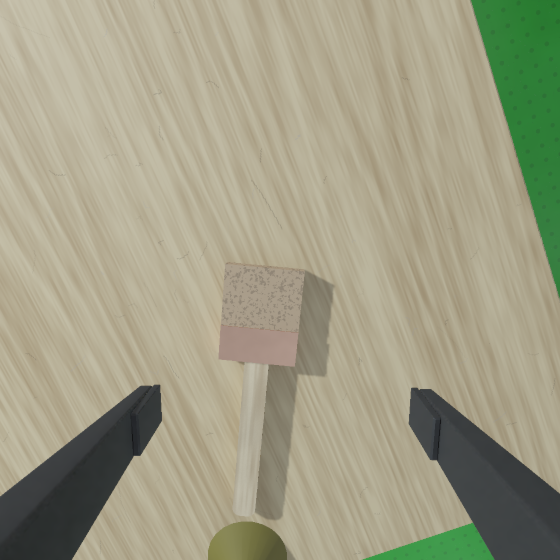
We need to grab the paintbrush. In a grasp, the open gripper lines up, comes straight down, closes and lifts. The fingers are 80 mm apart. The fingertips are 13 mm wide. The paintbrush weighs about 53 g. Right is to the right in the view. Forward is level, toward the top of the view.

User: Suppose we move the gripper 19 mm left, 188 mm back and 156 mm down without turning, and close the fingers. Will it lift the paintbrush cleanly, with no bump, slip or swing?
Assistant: No

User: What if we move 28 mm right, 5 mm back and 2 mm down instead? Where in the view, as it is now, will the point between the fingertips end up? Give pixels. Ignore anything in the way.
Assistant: [370, 417]

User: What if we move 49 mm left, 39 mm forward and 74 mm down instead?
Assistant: [188, 259]
